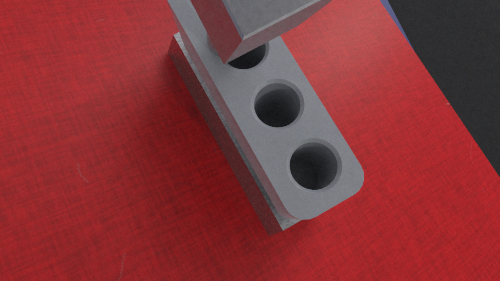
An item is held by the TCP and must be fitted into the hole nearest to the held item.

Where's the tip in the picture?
(225, 38)

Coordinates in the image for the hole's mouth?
(243, 46)

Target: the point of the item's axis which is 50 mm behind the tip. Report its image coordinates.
(240, 8)

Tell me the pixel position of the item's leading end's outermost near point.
(226, 58)

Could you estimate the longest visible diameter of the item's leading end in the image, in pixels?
39 px

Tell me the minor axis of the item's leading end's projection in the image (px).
37 px

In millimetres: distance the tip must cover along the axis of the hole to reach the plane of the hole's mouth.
2.9 mm

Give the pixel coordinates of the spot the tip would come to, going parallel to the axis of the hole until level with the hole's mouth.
(225, 42)

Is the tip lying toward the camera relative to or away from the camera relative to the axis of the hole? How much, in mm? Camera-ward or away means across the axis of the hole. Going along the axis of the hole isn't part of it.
away, 2.9 mm

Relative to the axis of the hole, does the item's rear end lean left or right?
right

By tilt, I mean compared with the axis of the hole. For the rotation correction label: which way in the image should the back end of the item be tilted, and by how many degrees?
Left, 7°

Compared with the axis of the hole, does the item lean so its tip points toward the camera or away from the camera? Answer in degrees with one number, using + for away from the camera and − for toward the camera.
18
